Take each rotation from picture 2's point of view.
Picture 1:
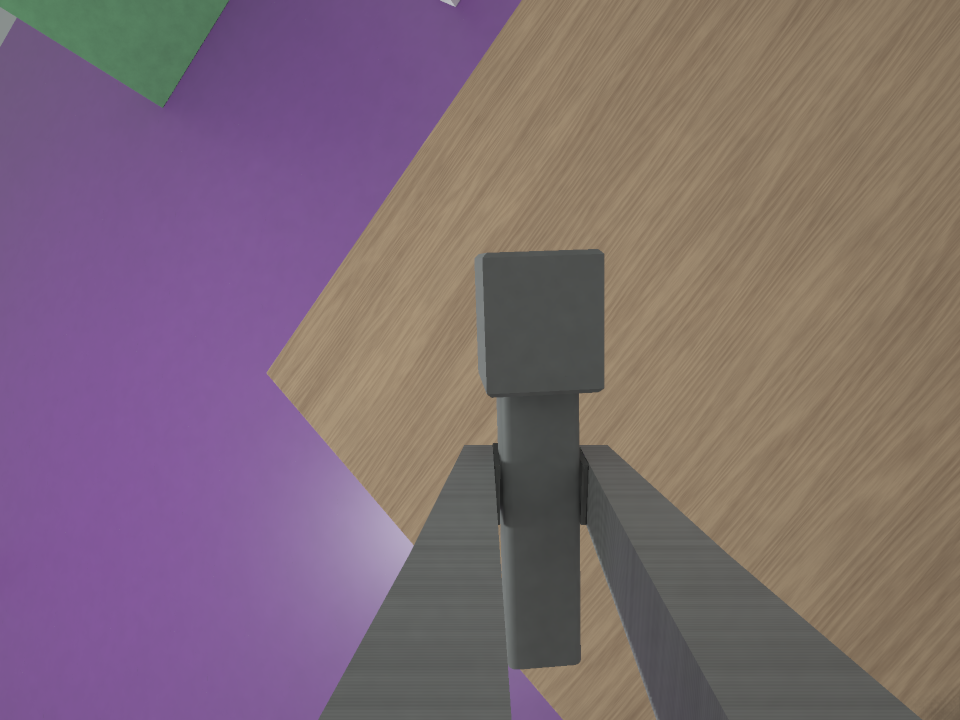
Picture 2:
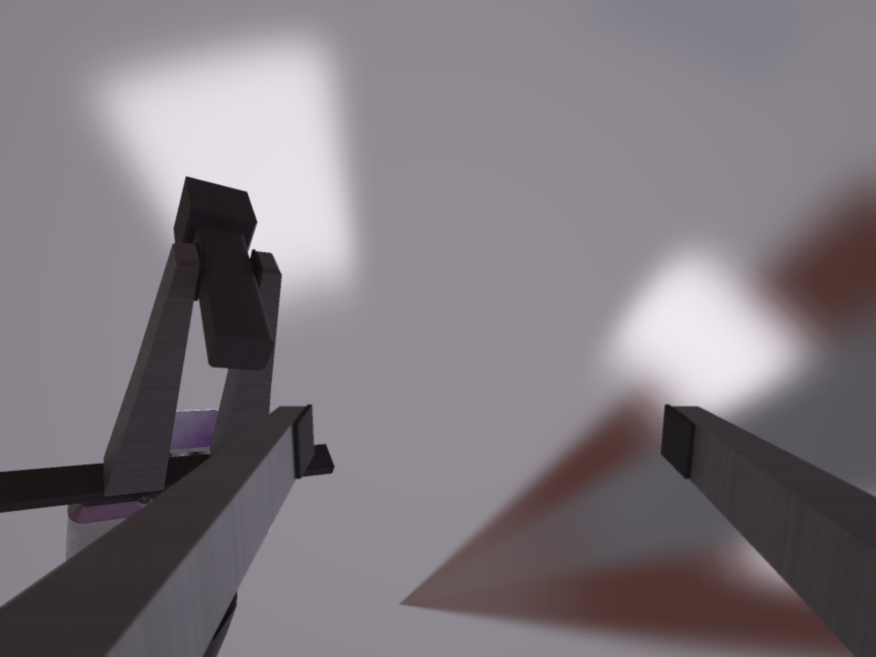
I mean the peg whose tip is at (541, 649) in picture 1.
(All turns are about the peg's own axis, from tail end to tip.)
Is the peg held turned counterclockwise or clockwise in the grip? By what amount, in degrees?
4 degrees clockwise
